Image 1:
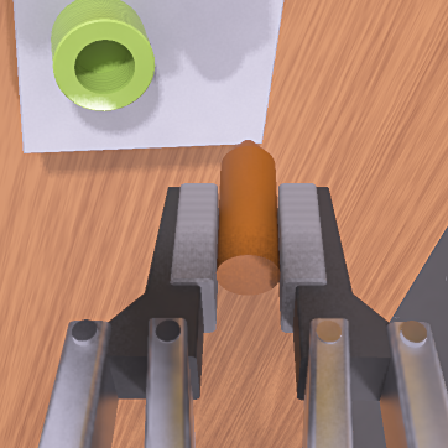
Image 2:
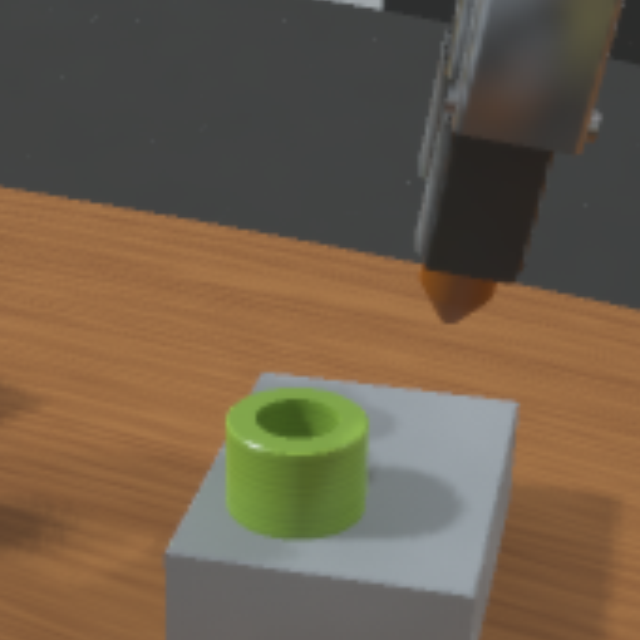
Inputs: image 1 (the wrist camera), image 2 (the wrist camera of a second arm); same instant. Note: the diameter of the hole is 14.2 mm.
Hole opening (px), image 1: [105, 67]
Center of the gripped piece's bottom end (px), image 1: [248, 145]
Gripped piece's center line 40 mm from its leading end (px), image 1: [248, 266]
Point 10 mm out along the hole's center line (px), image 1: [109, 86]
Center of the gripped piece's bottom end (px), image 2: [448, 317]
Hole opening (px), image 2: [297, 418]
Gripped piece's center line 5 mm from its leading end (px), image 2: [454, 296]
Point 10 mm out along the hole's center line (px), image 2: [298, 364]
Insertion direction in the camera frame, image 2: [0.05, 0.84, 0.54]
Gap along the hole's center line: 4.9 mm
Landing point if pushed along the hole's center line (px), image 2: [447, 342]
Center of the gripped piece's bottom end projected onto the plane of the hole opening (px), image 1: [243, 135]
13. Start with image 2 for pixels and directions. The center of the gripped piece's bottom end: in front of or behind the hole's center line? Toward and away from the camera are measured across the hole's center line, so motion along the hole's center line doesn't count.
Behind
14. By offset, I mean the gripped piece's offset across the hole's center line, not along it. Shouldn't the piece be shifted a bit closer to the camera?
Yes
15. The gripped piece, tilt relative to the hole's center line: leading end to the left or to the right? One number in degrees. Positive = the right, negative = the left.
-8
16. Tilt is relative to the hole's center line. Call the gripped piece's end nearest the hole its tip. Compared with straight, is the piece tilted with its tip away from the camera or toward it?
It's tilted with its tip away from the camera.
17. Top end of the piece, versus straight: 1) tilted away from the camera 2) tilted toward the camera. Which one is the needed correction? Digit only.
1
